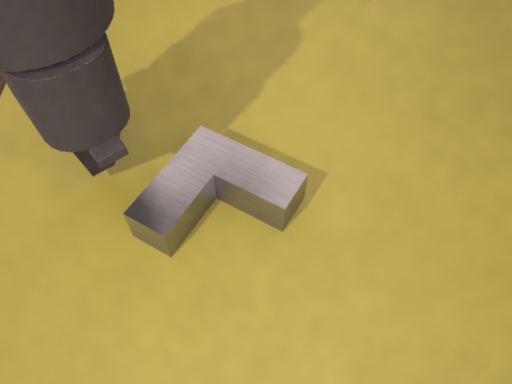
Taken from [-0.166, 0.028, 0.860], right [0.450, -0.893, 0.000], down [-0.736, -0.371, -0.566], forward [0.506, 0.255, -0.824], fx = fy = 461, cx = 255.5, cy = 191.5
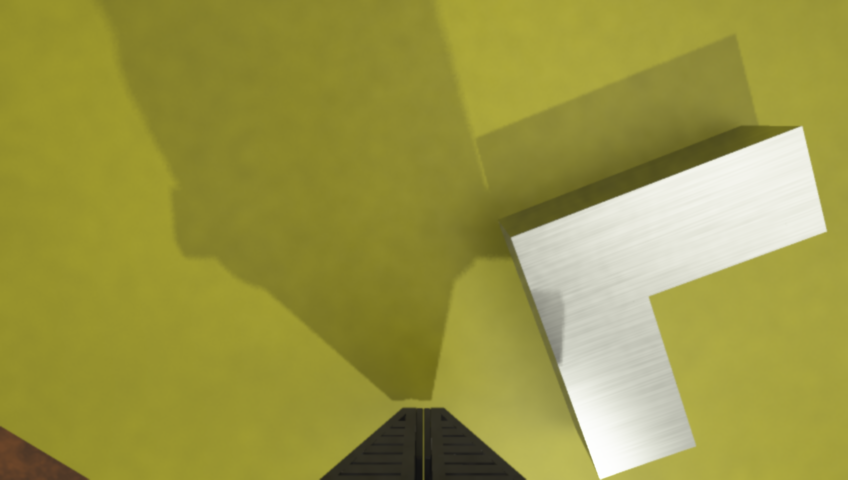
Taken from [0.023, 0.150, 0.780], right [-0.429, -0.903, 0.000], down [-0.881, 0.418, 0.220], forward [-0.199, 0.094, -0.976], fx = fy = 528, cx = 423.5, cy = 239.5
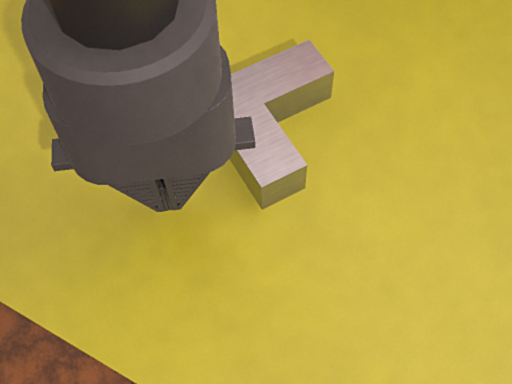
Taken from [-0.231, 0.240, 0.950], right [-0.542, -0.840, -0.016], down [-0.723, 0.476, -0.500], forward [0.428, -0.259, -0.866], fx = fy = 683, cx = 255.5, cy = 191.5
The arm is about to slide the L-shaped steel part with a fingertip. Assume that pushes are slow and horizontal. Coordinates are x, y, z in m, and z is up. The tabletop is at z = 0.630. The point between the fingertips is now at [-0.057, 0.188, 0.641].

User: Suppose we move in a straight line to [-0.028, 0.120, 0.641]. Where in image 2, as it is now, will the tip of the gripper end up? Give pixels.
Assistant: [607, 246]

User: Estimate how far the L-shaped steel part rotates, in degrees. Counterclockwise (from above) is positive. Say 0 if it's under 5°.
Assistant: -22

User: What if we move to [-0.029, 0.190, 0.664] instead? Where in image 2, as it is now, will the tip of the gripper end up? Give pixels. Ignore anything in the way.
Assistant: [366, 393]

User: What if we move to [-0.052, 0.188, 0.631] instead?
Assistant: [417, 399]

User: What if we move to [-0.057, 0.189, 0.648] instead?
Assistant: [421, 443]

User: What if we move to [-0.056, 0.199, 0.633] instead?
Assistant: [390, 425]

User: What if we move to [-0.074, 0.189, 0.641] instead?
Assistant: [446, 477]
